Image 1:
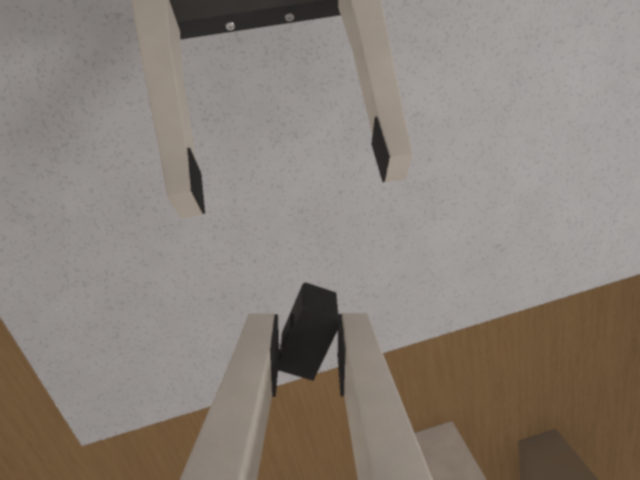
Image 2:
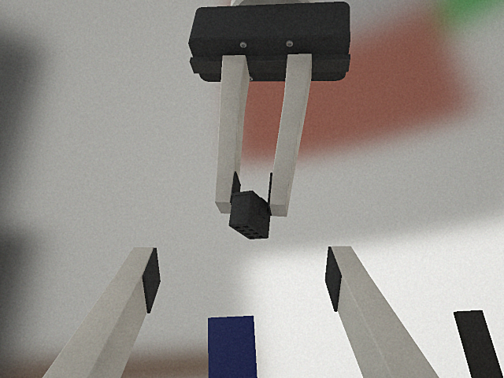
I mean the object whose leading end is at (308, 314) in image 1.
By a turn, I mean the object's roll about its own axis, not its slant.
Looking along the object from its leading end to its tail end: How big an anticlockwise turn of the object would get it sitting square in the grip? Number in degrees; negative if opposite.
-21

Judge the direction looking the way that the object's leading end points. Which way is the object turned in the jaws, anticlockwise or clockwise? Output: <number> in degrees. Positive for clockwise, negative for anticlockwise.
21

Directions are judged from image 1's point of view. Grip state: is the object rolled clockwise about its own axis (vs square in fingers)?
yes

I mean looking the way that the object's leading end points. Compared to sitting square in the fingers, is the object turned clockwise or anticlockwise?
clockwise
